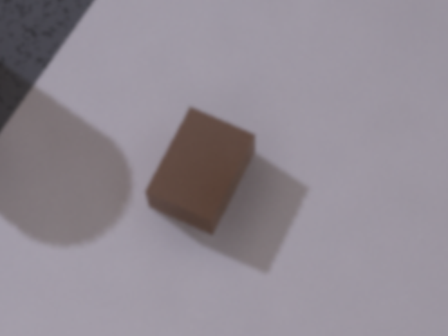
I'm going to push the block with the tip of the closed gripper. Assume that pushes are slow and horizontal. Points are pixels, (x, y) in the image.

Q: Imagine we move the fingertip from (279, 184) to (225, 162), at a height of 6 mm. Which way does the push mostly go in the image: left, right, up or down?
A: left

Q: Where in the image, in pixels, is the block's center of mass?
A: (201, 171)

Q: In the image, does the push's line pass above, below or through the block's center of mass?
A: Above it

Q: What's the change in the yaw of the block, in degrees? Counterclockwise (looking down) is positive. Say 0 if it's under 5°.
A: 27
